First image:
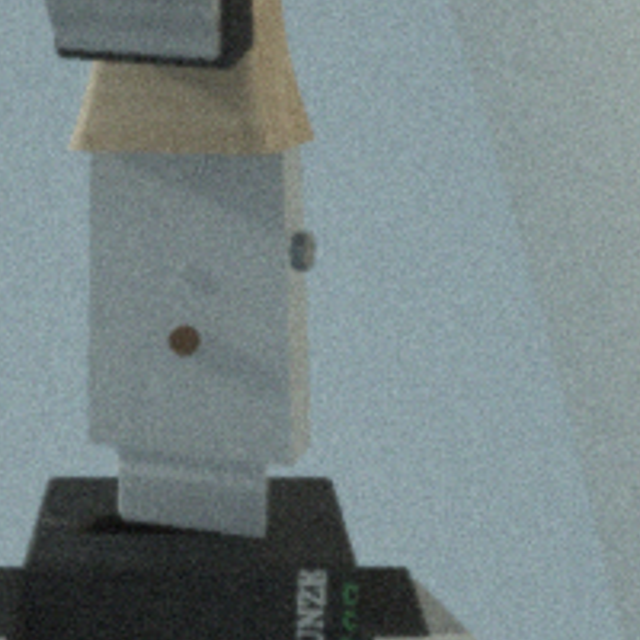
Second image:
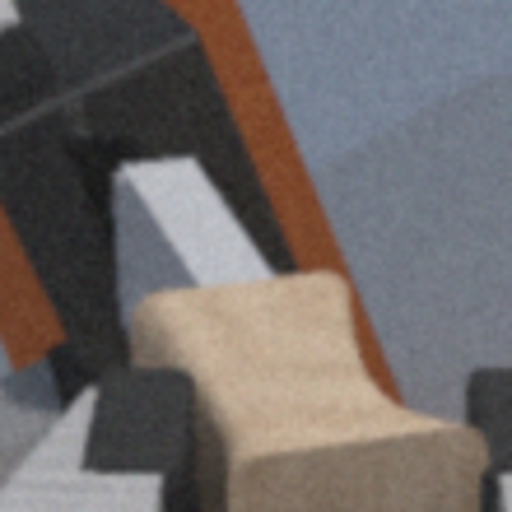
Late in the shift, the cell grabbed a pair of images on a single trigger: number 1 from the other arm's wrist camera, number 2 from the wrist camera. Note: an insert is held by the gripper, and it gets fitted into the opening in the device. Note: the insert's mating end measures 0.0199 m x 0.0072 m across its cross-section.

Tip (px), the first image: [200, 518]
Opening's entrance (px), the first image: [157, 519]
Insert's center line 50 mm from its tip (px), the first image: [194, 122]
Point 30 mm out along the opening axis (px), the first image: [155, 289]
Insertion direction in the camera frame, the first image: [0.00, 0.95, 0.32]
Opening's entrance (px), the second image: [127, 205]
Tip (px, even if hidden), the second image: [144, 244]
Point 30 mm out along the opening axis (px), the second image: [187, 292]
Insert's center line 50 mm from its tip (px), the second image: [251, 408]
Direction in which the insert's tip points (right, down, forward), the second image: [-0.32, -0.31, 0.90]
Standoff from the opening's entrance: 0.3 mm
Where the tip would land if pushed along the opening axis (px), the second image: [144, 243]
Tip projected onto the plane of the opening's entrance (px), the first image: [200, 520]

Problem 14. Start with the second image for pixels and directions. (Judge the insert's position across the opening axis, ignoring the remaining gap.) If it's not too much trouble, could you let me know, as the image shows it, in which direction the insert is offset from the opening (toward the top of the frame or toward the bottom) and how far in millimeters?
Toward the bottom of the frame, 5.1 mm

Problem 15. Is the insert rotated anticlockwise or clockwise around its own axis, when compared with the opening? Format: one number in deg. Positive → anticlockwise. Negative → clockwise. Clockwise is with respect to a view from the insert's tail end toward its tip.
-21

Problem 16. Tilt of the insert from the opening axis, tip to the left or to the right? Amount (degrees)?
Right, 1°

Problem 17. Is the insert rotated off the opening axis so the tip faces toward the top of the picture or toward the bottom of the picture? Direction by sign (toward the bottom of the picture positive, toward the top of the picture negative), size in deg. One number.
+1

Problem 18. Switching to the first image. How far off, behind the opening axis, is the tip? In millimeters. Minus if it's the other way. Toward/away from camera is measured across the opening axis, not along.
-0.2
